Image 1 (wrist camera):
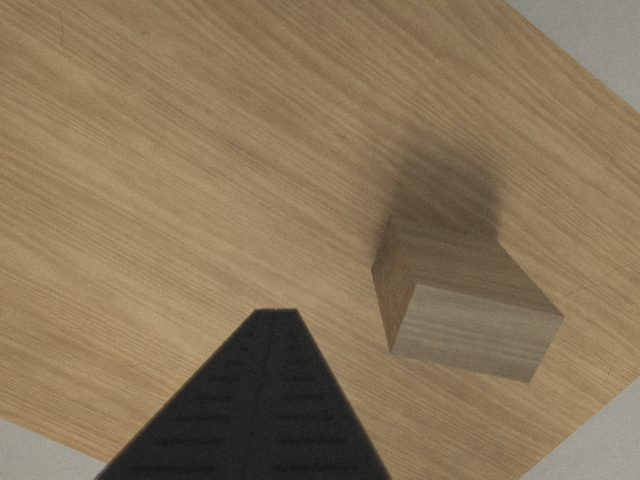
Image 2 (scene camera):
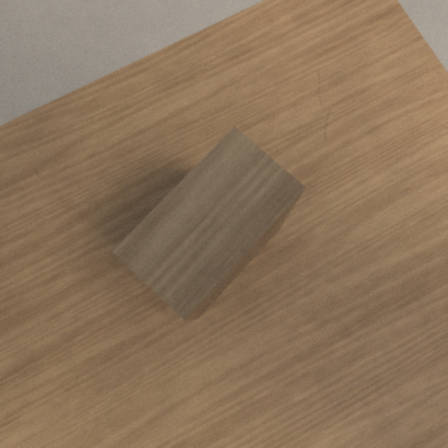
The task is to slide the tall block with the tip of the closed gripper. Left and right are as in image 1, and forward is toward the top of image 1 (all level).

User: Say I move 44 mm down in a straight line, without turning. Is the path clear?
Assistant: Yes.
